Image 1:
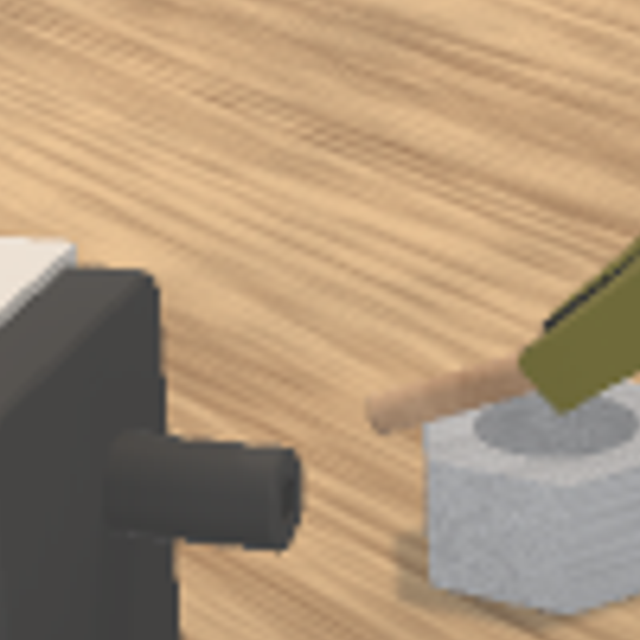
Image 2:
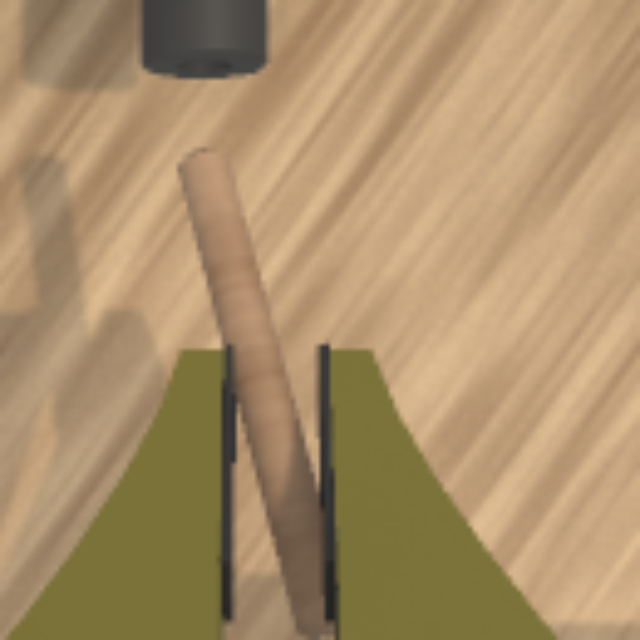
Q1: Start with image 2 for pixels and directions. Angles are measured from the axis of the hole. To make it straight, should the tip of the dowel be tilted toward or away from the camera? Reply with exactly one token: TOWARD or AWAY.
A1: TOWARD
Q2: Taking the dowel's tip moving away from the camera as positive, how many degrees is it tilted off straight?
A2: 18°
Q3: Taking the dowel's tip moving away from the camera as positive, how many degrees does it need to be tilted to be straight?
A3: -18°
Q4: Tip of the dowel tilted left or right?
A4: Left
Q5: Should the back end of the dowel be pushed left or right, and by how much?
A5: Left, 13°
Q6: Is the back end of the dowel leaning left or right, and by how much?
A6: Right, 13°
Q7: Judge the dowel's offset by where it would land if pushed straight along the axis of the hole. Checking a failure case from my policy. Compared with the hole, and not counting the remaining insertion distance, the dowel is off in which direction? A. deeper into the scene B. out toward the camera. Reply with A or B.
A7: B
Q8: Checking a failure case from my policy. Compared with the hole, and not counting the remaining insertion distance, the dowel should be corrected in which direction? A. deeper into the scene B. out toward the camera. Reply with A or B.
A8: A
